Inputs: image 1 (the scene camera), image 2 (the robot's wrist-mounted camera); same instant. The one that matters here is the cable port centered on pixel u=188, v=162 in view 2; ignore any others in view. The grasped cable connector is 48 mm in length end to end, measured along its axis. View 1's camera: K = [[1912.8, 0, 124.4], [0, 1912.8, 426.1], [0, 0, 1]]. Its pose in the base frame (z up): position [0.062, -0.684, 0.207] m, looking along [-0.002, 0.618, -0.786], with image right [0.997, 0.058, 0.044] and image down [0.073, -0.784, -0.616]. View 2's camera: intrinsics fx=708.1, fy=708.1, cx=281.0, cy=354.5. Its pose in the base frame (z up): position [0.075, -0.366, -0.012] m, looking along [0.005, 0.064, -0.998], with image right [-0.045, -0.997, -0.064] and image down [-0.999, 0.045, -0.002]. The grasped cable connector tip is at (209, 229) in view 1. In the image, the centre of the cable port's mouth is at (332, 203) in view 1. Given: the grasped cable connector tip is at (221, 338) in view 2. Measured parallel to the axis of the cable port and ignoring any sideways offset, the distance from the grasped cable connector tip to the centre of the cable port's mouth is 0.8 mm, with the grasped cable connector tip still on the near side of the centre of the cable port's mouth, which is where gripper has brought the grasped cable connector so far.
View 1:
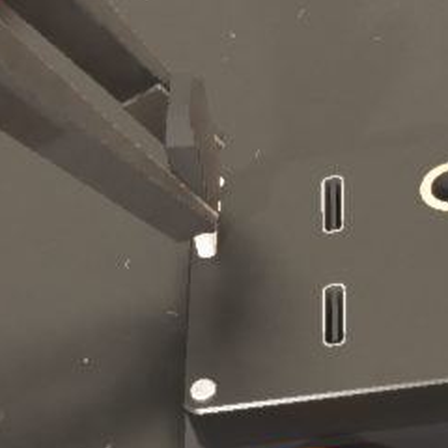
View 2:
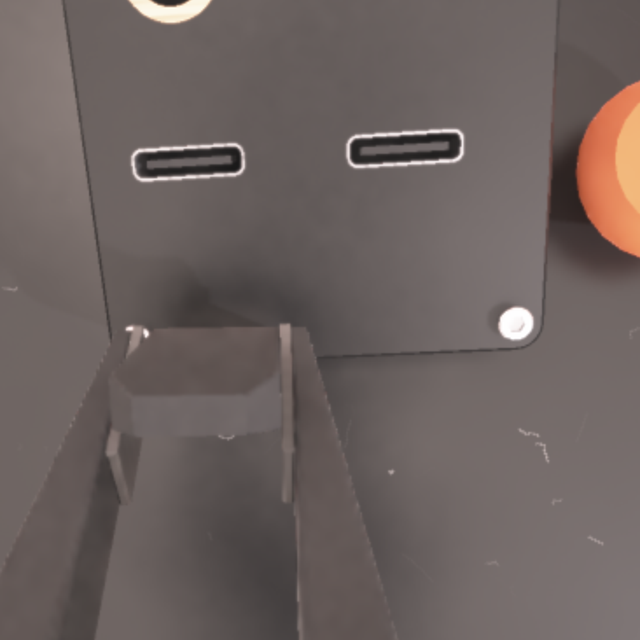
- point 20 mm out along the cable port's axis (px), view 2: (164, 168)
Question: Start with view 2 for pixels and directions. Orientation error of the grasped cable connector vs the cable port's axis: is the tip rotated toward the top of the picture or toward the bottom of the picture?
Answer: down
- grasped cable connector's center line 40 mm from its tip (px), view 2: (197, 398)
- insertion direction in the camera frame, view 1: [0.26, 0.61, 0.75]
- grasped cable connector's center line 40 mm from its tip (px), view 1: (185, 117)
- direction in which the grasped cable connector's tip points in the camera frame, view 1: [0.18, 0.57, 0.80]
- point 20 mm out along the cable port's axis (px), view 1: (317, 146)
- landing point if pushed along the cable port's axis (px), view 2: (222, 337)
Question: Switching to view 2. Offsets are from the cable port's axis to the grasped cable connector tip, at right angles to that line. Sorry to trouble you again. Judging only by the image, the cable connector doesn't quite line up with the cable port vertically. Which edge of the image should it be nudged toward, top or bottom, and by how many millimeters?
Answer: Top, 31.1 mm
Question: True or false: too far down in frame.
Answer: True
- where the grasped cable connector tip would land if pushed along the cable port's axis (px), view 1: (209, 231)
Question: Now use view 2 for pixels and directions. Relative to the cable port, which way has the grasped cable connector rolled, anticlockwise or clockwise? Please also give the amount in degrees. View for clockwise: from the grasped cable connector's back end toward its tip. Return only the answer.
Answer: clockwise, 2.6 deg
